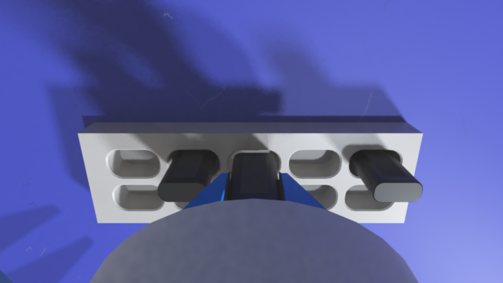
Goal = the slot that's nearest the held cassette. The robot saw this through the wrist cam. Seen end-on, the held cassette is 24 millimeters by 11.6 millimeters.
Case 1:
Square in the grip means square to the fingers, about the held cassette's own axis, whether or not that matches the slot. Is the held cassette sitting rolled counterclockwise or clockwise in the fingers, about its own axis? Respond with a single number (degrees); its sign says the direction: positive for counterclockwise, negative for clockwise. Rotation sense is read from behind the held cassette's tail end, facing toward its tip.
0

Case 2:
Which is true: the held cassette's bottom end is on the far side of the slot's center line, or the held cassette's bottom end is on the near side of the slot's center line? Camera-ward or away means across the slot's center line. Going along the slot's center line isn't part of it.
Near side

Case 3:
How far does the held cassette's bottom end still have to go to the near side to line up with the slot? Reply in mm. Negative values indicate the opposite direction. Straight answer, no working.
-2.6
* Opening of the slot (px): x=254, y=164
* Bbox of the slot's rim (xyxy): [228, 150, 279, 177]
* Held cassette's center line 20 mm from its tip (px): x=254, y=178
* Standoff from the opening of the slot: 1.8 mm
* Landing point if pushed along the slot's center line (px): x=254, y=160
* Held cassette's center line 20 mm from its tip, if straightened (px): x=254, y=178
